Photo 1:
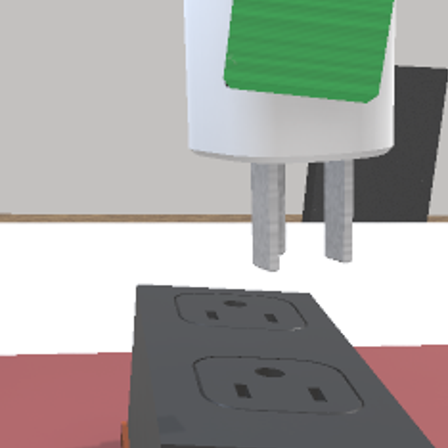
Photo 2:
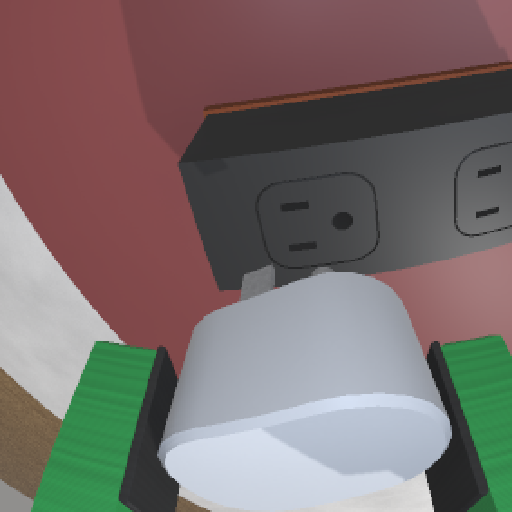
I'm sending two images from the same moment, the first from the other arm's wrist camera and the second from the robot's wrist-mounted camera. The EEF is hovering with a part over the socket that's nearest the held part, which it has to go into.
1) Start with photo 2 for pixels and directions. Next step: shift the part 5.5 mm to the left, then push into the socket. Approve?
No. That move goes the wrong way. Tilt the part's back end 7° further from the camera, pivoting on its tip. Turn it 17° clockwise, as seen from its back end. Shift the part 5.5 mm to the right. Then slide it straight in.
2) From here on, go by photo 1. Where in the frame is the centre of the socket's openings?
[275, 383]
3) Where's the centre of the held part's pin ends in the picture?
[287, 260]
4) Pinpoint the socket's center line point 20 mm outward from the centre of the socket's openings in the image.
[287, 270]
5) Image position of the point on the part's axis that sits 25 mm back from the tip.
[285, 101]
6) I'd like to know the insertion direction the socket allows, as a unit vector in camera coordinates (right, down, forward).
[-0.06, 0.95, 0.29]
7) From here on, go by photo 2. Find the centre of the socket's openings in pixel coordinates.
[319, 224]
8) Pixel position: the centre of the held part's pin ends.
[296, 285]
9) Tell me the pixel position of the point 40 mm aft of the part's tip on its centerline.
[302, 453]
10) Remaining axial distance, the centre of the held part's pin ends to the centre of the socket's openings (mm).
22.8 mm
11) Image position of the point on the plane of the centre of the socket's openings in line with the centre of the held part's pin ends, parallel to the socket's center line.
[296, 223]
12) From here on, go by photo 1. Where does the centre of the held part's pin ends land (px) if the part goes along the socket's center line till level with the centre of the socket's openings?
[273, 392]
